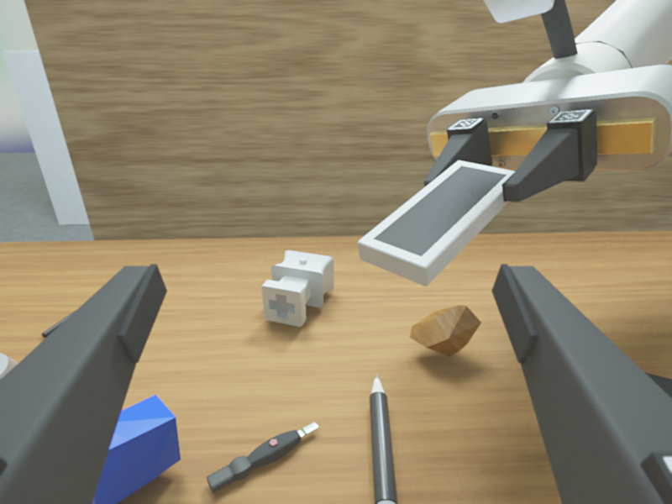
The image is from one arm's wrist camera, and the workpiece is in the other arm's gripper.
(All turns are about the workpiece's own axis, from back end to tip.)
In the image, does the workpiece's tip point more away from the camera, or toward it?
toward
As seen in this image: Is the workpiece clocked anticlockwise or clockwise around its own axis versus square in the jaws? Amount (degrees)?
11° clockwise
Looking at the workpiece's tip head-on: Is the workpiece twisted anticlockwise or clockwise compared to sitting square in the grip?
clockwise
